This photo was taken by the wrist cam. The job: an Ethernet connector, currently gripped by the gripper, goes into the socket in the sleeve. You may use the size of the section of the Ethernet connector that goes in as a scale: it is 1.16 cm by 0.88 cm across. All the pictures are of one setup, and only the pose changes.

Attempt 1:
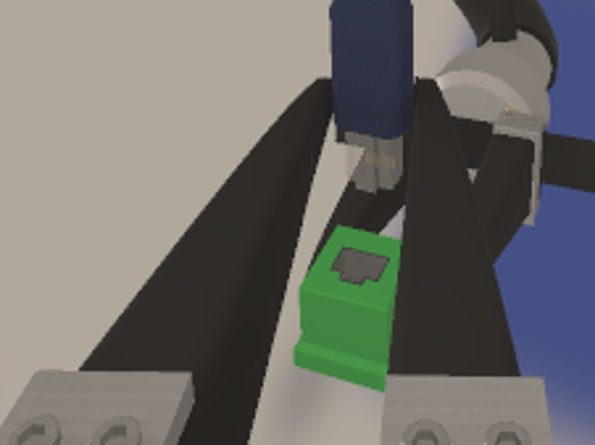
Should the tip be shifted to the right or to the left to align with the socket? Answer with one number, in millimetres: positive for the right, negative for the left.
-4.1
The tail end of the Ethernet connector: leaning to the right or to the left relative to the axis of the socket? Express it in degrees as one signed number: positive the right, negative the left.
0
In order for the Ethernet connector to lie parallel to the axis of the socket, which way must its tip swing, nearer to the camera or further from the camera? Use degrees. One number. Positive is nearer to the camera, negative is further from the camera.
0
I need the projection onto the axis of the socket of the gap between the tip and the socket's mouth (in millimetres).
24.7 mm

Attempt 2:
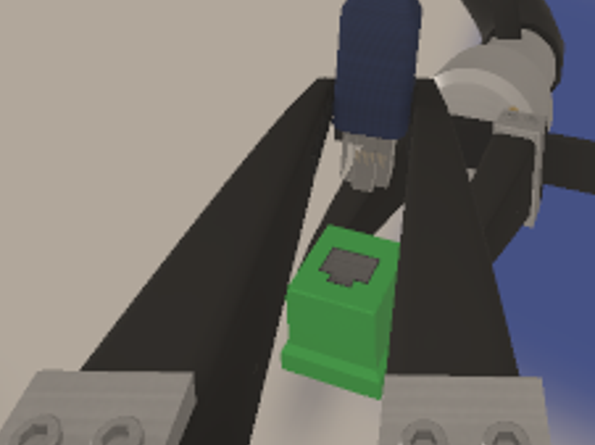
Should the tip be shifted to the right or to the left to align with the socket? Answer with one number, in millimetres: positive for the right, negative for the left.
-4.6
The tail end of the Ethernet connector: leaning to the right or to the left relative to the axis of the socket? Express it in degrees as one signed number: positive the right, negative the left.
6
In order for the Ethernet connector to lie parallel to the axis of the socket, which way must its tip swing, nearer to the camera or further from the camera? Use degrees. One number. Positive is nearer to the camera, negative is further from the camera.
3
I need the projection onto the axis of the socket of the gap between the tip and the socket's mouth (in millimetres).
21.1 mm

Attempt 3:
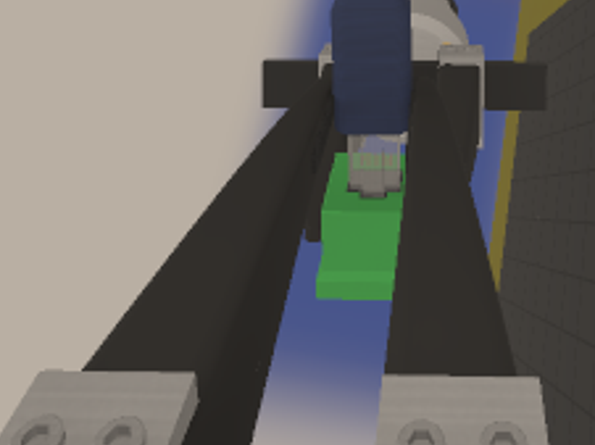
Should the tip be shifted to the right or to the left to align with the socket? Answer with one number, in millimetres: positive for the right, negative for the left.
0.0
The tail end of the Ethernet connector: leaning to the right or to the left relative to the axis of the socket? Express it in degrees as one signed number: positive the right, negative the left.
0
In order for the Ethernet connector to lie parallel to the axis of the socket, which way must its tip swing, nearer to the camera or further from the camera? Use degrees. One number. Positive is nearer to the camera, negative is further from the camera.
0
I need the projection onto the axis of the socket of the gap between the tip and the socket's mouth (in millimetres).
1.1 mm

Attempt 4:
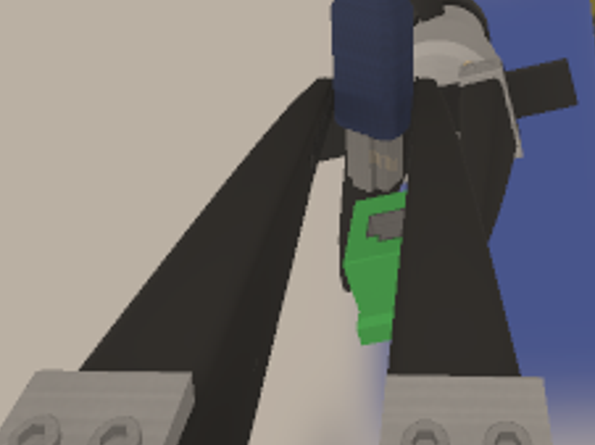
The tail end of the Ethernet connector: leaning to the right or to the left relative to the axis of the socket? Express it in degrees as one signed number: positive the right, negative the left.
14
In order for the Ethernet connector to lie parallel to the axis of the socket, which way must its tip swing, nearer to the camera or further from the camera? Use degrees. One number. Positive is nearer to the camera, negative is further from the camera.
5
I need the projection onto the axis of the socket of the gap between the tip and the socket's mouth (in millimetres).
15.6 mm

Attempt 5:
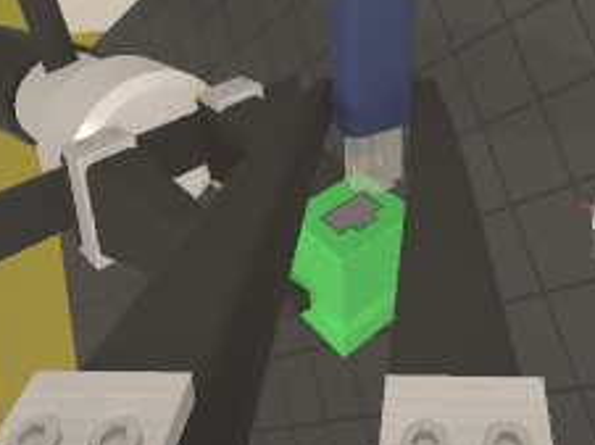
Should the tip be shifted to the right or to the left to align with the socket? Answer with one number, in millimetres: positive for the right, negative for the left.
-5.2
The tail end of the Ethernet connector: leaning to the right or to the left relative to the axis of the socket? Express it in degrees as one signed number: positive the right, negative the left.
1
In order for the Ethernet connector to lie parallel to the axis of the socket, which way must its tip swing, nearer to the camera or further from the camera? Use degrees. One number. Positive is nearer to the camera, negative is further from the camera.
-2
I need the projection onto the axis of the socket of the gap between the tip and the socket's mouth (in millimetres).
5.6 mm

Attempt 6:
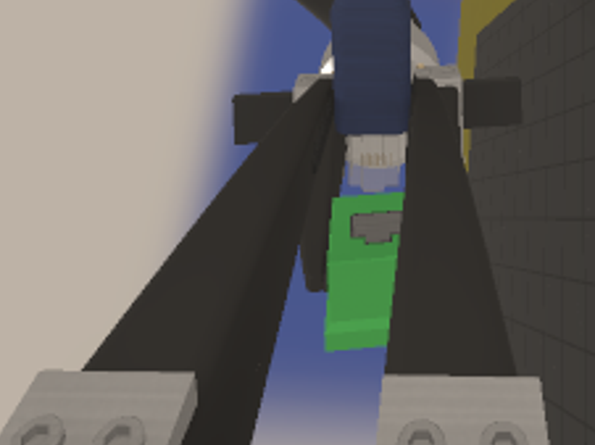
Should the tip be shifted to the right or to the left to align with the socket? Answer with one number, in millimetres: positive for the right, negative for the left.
0.1
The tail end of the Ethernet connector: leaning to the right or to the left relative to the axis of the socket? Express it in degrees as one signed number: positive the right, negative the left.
1
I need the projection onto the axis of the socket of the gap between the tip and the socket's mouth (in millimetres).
9.6 mm

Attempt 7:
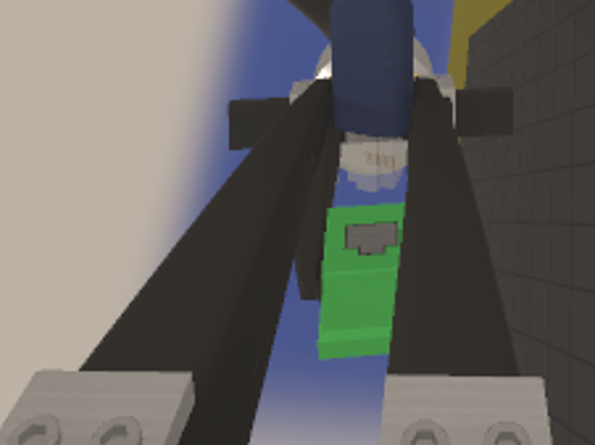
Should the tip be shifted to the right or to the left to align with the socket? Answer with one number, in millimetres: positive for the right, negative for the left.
-1.2
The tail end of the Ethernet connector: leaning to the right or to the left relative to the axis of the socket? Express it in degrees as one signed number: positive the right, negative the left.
0
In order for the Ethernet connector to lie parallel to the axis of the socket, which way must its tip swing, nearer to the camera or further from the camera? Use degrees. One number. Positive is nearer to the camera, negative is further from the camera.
0
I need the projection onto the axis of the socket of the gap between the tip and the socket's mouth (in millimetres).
14.9 mm
